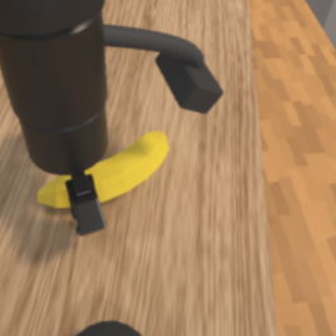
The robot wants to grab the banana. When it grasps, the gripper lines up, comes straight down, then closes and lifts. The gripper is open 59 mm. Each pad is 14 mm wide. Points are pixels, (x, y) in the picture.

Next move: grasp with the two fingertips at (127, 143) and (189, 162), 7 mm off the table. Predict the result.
It's held firmly, and lifts cleanly.
